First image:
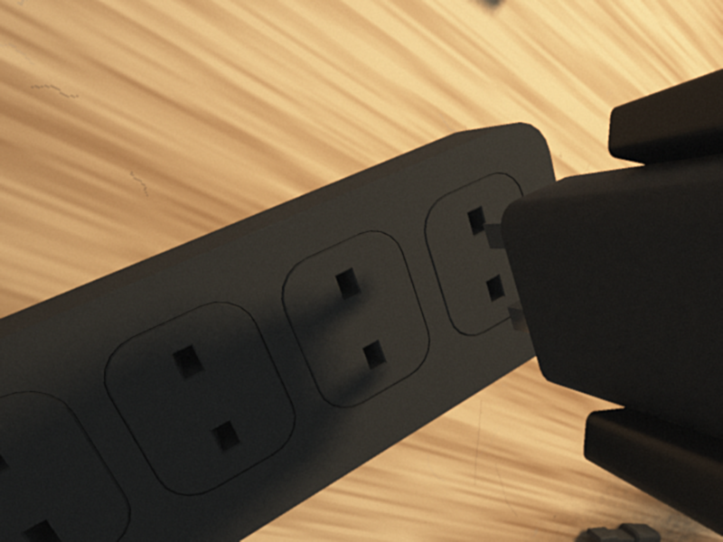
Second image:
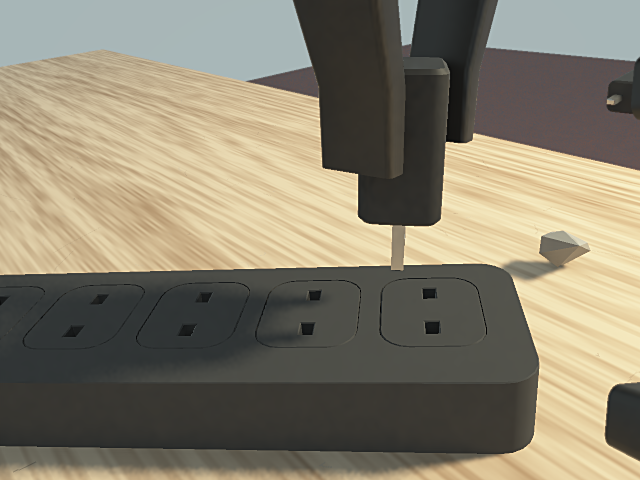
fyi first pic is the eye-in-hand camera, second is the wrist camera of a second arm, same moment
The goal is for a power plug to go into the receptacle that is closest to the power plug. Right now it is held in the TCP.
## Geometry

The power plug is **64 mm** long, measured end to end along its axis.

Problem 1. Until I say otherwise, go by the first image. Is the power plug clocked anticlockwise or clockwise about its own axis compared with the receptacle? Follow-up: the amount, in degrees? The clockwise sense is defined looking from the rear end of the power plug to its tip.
Clockwise, 2 degrees

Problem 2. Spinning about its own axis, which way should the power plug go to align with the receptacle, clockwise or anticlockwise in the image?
It should go anticlockwise.

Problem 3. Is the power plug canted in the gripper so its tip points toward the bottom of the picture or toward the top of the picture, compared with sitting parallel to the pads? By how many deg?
0 degrees

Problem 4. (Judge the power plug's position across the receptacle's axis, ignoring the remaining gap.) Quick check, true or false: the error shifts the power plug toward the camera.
True

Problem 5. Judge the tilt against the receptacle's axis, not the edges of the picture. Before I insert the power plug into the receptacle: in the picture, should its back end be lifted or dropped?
Dropped

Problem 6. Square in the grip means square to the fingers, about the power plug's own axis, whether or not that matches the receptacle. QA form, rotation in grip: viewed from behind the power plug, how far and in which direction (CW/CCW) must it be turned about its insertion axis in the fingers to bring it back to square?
26° CW

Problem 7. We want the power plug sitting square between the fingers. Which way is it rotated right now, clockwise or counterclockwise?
Right now it's rotated counterclockwise, by 26°.
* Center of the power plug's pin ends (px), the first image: (503, 274)
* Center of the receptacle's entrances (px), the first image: (486, 256)
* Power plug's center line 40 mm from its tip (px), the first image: (660, 288)
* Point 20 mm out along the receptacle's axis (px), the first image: (535, 266)
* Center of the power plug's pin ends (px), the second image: (398, 254)
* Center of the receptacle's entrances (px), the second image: (430, 309)
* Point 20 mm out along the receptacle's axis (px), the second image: (430, 259)
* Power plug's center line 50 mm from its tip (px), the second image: (404, 109)
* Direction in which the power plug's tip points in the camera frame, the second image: [0.01, 0.94, 0.35]
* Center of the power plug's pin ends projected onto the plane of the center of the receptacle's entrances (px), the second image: (400, 305)
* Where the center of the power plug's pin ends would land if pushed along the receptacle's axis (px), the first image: (455, 262)

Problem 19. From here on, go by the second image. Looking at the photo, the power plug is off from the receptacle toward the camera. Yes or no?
No
